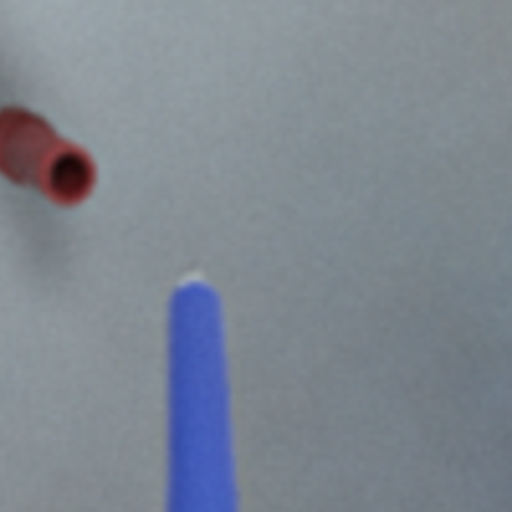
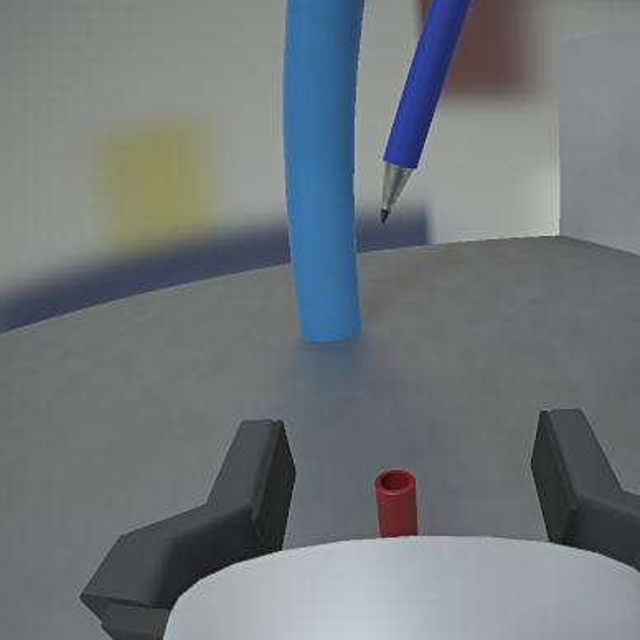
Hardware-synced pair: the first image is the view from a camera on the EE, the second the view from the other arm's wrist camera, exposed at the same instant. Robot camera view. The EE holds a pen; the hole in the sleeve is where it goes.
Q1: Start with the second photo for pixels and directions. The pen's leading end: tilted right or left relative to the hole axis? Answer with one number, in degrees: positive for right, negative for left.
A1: -19
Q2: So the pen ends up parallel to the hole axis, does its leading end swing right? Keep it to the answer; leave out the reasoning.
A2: yes
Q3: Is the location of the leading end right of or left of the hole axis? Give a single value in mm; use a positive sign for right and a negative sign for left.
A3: 2
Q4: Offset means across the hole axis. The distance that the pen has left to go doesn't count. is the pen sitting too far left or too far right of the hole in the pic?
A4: too far right
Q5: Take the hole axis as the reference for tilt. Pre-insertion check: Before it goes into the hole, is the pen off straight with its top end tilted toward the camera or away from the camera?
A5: Its top end is tilted 10° toward the camera.
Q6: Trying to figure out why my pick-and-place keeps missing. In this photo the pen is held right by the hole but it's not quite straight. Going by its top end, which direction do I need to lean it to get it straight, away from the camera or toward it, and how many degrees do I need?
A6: Away from the camera, 10°
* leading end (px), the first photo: (193, 267)
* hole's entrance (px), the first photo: (69, 175)
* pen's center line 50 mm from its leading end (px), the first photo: (198, 410)
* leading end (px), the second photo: (382, 223)
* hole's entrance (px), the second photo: (395, 481)
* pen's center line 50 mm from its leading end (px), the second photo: (437, 43)
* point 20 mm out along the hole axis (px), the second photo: (391, 428)
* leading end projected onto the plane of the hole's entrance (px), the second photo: (400, 478)
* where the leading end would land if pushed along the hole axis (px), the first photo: (69, 186)
